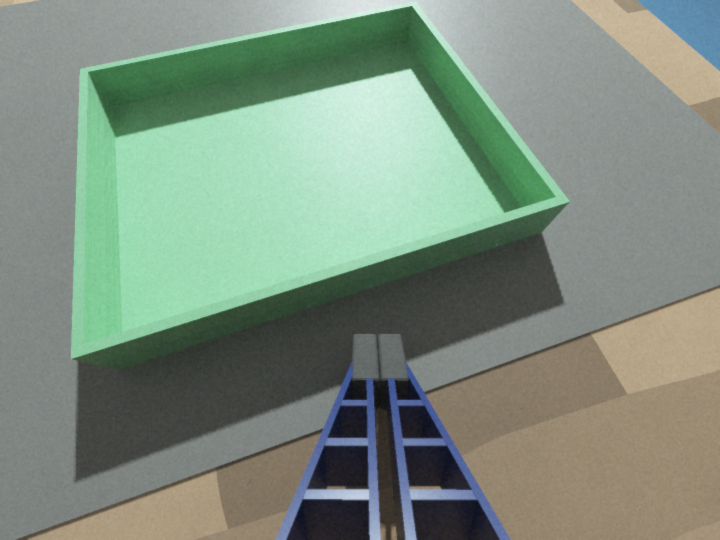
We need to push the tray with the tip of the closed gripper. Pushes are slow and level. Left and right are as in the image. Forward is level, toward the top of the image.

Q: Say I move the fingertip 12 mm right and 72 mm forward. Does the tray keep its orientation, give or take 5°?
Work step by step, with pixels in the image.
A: The push goes from (376, 348) to (398, 199).
In the image, it goes mostly up.
The center of mass is at (300, 154).
The push's line passes right of the center of mass.
Pushing up, right of the center of mass, turns it counterclockwise.
Answer: No.
